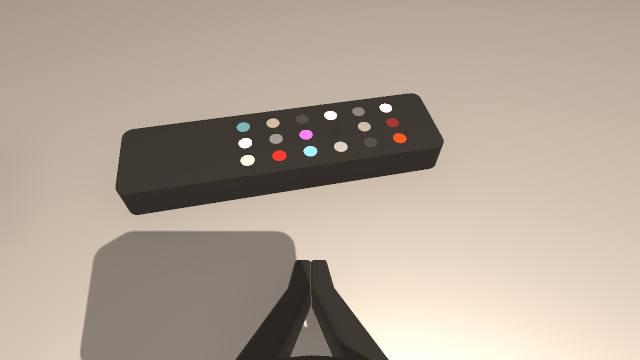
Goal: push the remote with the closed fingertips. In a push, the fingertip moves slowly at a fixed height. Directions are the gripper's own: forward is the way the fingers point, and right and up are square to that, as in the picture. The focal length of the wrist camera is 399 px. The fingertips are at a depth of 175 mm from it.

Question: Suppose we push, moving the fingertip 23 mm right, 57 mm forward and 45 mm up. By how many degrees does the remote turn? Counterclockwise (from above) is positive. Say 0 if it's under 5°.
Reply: 15

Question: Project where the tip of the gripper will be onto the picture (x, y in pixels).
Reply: (351, 147)

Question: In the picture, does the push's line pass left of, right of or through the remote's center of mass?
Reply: Right of it

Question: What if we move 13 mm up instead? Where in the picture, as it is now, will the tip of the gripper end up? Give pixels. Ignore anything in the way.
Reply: (310, 242)

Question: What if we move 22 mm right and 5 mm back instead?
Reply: (363, 275)

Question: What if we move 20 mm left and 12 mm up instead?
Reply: (263, 245)
